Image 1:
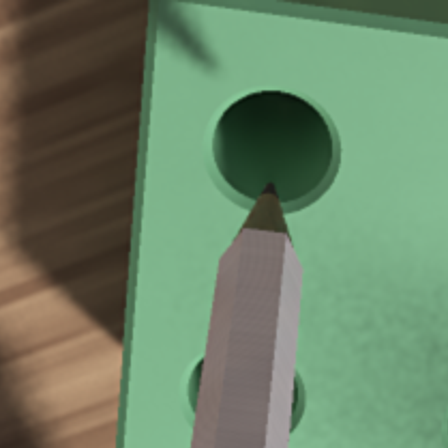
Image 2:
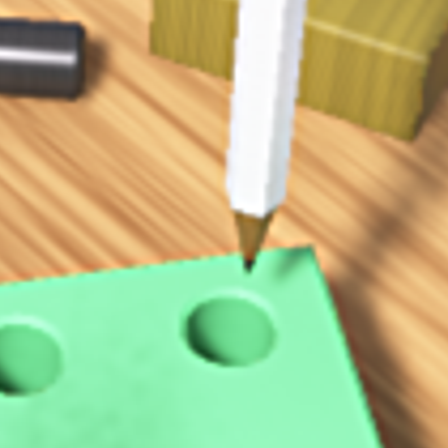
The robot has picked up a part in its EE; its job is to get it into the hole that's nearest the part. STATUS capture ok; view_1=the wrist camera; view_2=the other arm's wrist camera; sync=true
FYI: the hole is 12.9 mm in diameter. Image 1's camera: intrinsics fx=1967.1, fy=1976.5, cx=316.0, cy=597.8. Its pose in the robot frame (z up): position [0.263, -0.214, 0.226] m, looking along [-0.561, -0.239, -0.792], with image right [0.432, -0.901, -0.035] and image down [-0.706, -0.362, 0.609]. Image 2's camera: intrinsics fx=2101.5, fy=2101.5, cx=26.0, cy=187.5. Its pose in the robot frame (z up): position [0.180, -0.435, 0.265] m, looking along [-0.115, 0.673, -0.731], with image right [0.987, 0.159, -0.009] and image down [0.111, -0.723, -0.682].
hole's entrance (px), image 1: (271, 151)
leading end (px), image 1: (270, 185)
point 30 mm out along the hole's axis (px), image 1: (255, 288)
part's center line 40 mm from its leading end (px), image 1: (245, 398)
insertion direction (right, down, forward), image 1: [0.03, -0.61, 0.79]
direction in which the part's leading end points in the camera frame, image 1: [0.04, -0.62, 0.79]
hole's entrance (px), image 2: (230, 326)
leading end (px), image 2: (247, 273)
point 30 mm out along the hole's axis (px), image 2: (244, 182)
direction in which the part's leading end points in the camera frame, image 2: [0.02, 0.68, 0.73]
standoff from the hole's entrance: 11.6 mm
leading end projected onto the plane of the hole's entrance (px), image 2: (242, 326)
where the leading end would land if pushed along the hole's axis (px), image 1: (276, 136)
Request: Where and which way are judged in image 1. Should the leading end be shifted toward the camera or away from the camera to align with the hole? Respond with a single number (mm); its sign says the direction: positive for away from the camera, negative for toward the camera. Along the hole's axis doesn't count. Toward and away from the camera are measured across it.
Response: 1.7
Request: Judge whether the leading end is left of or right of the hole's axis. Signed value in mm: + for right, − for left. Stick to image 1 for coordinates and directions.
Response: 0.3
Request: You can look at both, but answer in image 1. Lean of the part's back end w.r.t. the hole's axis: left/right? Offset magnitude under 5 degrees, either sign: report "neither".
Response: neither
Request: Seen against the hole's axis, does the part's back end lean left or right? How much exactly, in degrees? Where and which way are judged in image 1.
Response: 0 degrees
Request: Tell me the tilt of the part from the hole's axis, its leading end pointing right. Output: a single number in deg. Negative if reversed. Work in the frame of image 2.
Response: 0
